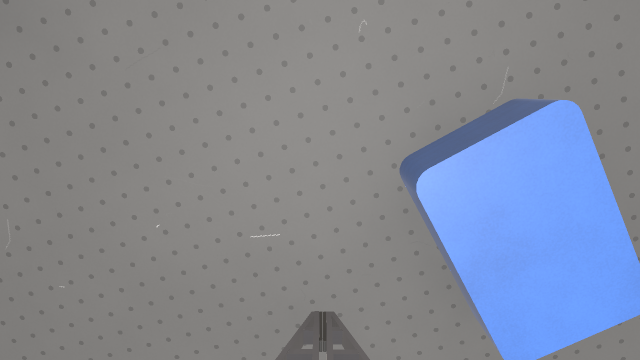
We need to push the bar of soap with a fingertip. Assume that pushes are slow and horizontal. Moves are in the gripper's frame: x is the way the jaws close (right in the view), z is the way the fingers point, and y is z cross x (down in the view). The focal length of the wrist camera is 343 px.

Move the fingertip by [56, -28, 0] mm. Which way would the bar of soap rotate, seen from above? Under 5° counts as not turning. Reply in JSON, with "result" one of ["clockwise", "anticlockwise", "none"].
{"result": "none"}

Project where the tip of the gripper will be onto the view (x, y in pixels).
[478, 249]

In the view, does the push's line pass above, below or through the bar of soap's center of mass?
Through it
